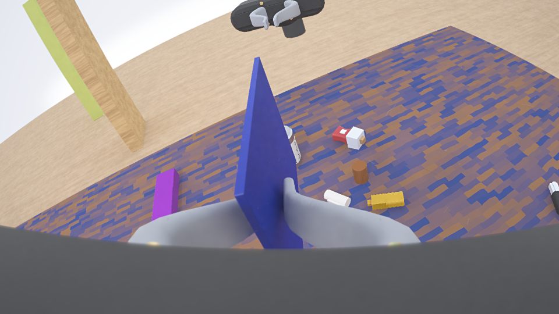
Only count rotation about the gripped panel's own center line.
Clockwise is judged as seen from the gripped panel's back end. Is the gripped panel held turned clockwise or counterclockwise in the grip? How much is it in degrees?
Counterclockwise, 18°
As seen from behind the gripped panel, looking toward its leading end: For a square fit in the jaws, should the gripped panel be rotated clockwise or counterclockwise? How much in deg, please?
Clockwise, 18°
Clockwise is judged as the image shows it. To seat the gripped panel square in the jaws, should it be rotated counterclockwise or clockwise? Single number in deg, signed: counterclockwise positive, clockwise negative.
-18
